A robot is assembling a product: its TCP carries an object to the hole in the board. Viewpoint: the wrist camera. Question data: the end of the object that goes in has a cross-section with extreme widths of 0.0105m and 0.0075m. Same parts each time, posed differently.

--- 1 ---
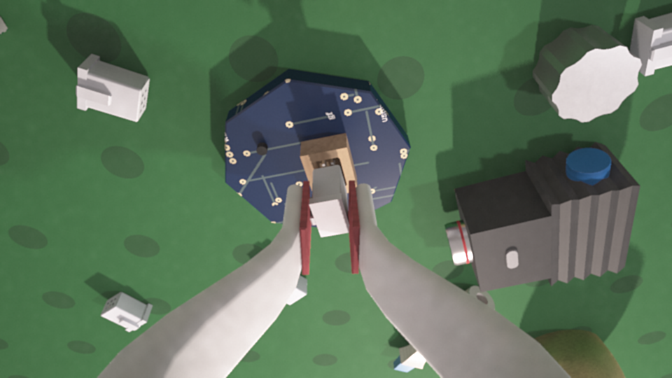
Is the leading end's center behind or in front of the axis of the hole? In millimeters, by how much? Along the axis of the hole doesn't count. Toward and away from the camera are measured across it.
0.0 mm
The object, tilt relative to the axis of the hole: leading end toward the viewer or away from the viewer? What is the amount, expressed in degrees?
0 deg
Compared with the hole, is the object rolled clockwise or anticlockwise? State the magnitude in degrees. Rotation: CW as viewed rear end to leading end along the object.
0 deg
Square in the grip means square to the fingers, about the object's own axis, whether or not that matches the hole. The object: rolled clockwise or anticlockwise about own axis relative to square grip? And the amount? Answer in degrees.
13 deg anticlockwise
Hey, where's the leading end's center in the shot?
x=330, y=181

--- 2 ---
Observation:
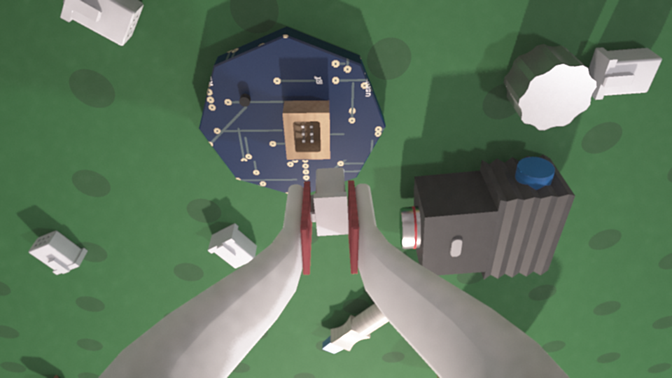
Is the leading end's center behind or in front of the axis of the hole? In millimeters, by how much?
6.3 mm behind
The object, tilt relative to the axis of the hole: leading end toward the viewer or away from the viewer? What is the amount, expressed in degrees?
6 deg away
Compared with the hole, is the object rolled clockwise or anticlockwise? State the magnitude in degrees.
3 deg anticlockwise
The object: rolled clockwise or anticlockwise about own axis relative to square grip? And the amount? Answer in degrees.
3 deg anticlockwise
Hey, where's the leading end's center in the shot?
x=330, y=183

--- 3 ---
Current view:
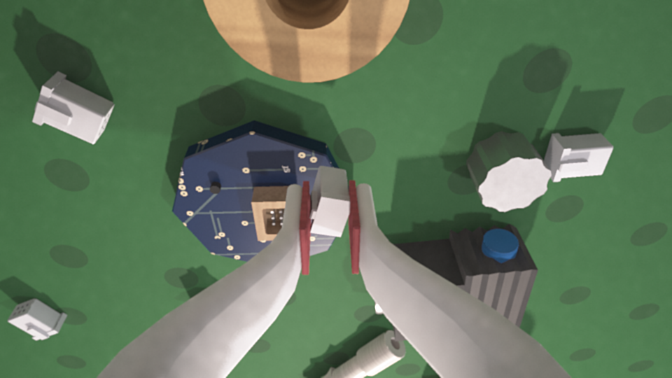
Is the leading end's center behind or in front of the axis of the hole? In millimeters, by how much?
16.2 mm in front
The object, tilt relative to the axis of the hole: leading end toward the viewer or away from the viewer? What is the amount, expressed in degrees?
2 deg away
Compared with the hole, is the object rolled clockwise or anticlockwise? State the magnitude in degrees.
15 deg clockwise
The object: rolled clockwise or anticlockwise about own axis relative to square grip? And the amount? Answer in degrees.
15 deg clockwise
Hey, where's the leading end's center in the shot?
x=328, y=182
